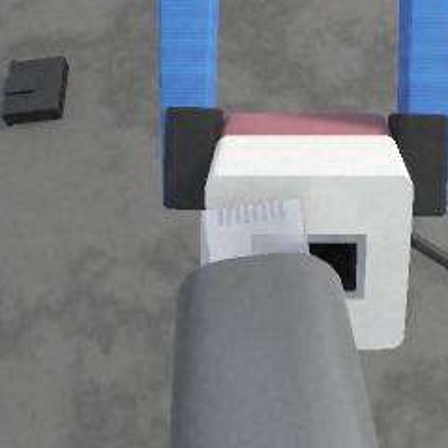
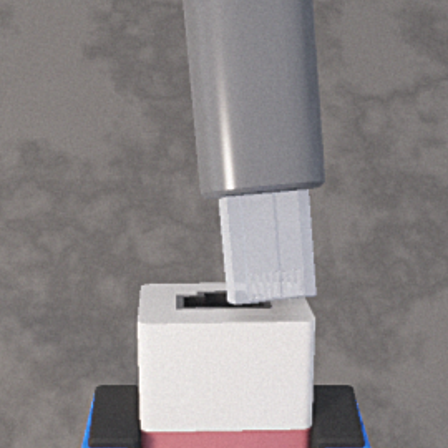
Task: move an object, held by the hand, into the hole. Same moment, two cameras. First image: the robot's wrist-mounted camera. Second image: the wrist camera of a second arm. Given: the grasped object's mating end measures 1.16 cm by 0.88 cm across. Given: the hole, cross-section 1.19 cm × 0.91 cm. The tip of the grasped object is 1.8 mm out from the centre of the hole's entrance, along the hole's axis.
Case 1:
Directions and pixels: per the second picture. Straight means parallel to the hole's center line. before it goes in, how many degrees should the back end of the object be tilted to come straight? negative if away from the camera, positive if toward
+11°

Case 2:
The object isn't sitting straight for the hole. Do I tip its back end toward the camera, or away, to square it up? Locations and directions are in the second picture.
Toward

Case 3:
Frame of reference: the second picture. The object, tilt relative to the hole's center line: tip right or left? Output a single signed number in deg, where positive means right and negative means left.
+5

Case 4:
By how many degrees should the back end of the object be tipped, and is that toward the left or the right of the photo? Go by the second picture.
5°, toward the right.

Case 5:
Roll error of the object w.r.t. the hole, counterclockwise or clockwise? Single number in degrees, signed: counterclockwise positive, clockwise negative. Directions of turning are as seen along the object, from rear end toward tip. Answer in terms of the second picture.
+7

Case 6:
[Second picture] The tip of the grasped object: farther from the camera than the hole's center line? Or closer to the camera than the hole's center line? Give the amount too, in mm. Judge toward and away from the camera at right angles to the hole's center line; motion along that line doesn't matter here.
closer, 6.0 mm
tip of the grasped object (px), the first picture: (253, 225)
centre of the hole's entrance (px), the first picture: (308, 267)
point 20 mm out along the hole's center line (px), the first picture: (313, 354)
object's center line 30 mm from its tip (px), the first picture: (270, 414)
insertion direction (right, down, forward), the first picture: [0.00, -0.26, 0.97]
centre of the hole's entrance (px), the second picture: (222, 301)
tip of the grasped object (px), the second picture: (271, 299)
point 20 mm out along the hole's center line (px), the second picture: (223, 164)
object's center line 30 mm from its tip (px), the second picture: (253, 81)
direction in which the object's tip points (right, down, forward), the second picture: [0.09, 0.98, 0.19]
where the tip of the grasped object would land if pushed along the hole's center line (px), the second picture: (271, 311)
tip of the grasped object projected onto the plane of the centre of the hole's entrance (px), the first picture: (254, 219)

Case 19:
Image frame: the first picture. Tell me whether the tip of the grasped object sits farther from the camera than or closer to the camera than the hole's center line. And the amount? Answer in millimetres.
closer, 6.4 mm

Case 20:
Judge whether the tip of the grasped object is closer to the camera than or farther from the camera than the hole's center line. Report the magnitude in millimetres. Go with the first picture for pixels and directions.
closer, 6.4 mm
